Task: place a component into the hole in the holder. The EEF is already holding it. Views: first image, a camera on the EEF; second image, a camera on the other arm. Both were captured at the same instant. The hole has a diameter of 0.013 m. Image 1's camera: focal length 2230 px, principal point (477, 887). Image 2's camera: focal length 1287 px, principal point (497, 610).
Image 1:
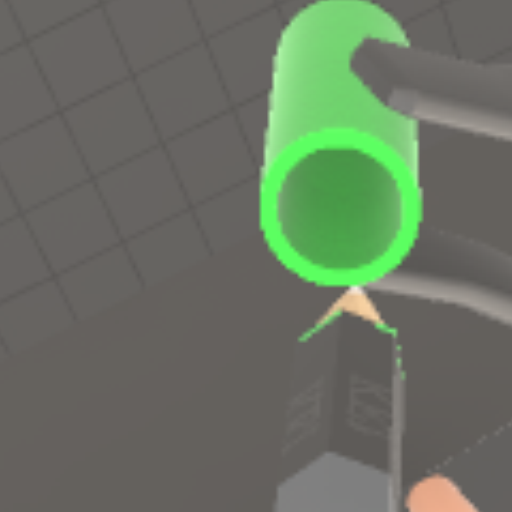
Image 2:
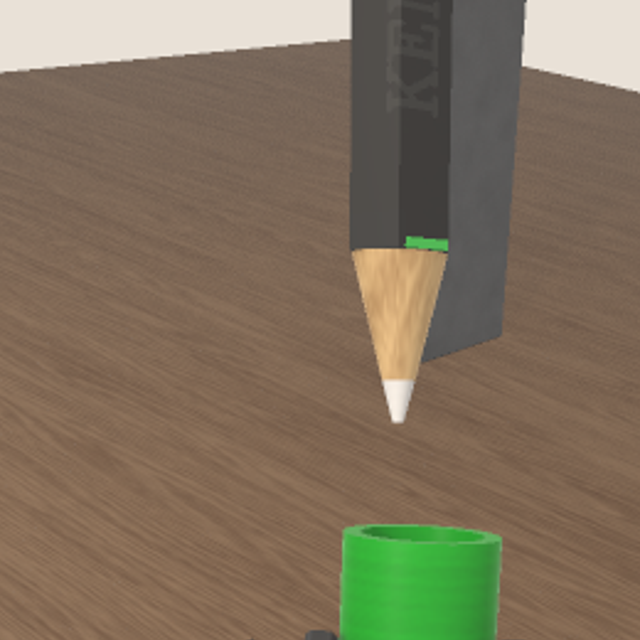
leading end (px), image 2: (398, 422)
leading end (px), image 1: (355, 289)
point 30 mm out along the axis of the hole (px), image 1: (335, 328)
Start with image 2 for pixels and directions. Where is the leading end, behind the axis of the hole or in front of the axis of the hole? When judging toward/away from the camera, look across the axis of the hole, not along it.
in front
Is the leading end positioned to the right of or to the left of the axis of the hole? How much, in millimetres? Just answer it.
3.0 mm left
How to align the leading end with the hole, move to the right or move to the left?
right
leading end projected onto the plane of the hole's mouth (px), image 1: (356, 246)
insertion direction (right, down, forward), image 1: [-0.04, -0.60, 0.80]
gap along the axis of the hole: 11.4 mm
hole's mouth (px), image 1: (339, 209)
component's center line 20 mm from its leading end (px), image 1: (348, 380)
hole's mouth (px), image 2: (423, 533)
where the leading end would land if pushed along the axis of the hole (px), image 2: (393, 535)
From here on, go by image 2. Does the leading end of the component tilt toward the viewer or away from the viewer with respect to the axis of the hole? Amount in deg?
1 deg toward
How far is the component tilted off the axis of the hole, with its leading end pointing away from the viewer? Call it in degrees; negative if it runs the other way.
-1
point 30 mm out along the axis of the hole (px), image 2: (437, 233)
